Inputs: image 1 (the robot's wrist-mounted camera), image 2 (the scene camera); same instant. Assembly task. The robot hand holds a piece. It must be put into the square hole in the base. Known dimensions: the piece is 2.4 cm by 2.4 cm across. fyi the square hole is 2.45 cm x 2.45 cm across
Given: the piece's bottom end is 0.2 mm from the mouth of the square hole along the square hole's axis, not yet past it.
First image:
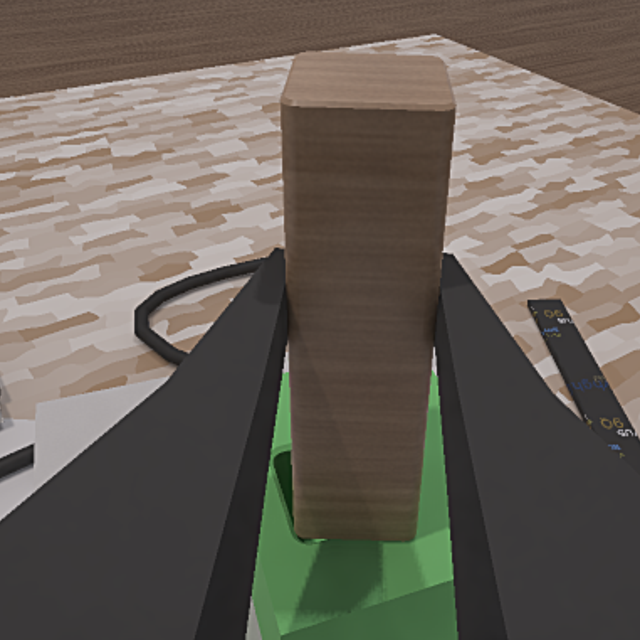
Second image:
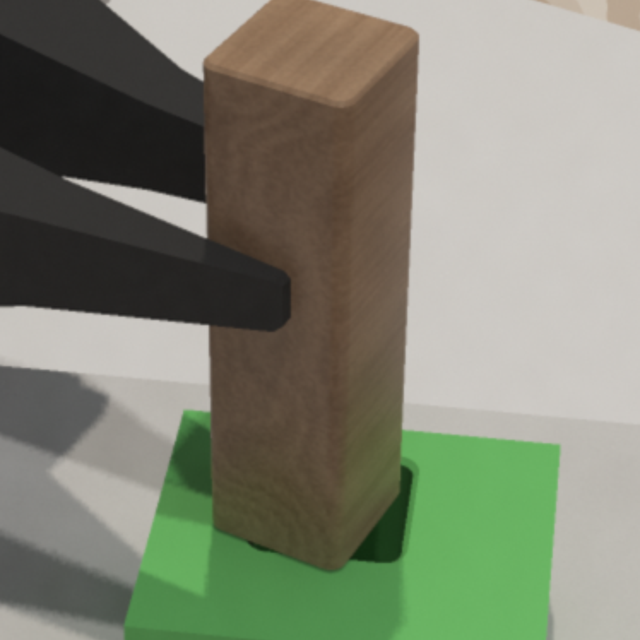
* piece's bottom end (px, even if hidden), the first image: (356, 491)
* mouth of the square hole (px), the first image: (340, 479)
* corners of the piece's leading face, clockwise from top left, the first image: (306, 448), (409, 451), (413, 540), (296, 537)
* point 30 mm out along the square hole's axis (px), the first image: (342, 368)
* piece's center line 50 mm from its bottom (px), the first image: (362, 290)
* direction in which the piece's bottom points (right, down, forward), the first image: [-0.03, 0.87, 0.50]
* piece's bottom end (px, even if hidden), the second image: (306, 507)
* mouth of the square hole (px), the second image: (333, 502)
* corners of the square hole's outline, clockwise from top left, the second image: (271, 447), (414, 461), (399, 560), (248, 545)
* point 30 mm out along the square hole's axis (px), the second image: (336, 360)
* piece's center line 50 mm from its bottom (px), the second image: (309, 261)
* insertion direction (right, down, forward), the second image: [-0.02, 0.79, 0.61]
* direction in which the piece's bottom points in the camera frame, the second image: [-0.02, 0.79, 0.61]
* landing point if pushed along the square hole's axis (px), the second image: (306, 508)
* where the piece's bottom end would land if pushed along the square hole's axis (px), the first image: (356, 492)

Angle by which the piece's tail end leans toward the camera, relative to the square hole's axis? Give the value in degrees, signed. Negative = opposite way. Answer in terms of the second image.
0.0

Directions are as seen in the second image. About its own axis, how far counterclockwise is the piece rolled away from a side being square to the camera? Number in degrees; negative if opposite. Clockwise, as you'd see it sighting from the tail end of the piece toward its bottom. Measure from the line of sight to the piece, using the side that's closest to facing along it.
-28.0

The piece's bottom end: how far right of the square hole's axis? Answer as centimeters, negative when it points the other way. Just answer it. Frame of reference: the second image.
-0.44

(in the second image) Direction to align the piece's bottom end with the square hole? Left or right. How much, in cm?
right, 0.44 cm

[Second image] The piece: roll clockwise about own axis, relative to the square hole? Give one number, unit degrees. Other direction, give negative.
20.7

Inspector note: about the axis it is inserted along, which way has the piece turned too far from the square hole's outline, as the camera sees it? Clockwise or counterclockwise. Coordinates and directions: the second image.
clockwise

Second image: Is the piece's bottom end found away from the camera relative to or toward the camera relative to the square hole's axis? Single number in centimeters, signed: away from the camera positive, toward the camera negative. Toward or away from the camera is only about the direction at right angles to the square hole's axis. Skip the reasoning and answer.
-0.16

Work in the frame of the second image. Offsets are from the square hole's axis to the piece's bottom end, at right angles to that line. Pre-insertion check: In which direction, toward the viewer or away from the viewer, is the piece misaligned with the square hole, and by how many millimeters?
Toward the viewer, 1.6 mm
